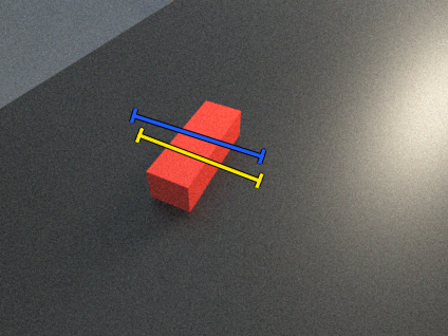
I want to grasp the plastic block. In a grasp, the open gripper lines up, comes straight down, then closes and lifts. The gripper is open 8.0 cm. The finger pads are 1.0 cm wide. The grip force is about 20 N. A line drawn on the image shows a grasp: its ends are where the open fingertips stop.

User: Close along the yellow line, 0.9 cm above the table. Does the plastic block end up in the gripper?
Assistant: Yes.
